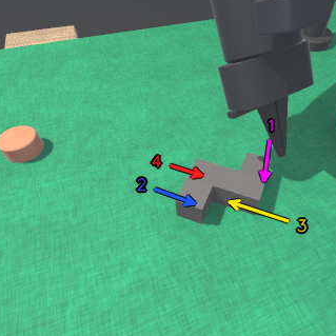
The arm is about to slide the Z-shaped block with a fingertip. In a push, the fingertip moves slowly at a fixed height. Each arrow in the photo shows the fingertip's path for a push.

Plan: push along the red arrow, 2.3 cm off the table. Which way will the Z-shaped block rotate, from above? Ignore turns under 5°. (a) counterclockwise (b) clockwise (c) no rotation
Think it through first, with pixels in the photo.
The push goes from [170, 165] to [201, 175].
In the photo, it goes mostly right.
The center of mass is at [225, 186]. Projected to the push's height, it's at [226, 182].
The push's line passes through the center of mass.
Pushing right, through the center of mass, slides it with almost no turn.
Answer: c
